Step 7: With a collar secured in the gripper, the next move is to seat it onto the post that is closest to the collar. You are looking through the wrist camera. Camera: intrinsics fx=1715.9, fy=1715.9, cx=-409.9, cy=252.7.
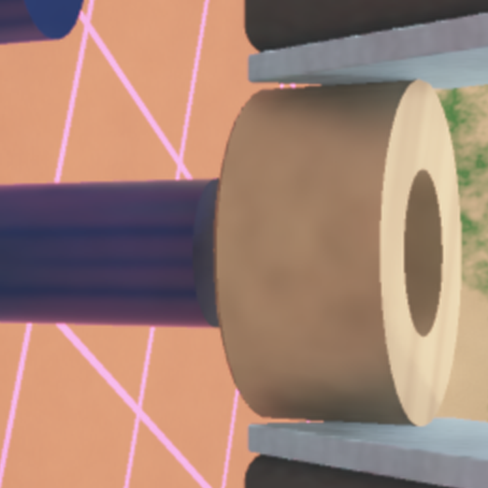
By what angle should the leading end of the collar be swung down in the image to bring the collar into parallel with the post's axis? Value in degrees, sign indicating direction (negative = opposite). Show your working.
Leading end at [266, 253]
10 mm back along its center line: [416, 253]
If it were straight, that would be at [416, 253]
The difference has a component of 0.2 px up in the image
At about 14.55 px/mm, that's 0.2 / 14.55 = 0.0 mm
Its back end leans asin(0.0 / 10) = 0° that way
Final answer: 0
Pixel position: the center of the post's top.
[217, 253]
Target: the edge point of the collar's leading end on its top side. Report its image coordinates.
[265, 89]
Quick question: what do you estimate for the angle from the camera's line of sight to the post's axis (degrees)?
72
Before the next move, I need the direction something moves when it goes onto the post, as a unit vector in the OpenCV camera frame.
[-0.79, 0.00, 0.61]
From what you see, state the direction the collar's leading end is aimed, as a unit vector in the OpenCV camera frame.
[-0.79, 0.00, 0.62]
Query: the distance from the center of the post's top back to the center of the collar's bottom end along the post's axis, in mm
3.5
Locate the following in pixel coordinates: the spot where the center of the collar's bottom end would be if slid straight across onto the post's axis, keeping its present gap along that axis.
[266, 253]
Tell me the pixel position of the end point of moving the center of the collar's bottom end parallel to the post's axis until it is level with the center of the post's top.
[217, 253]
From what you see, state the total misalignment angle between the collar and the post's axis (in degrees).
0
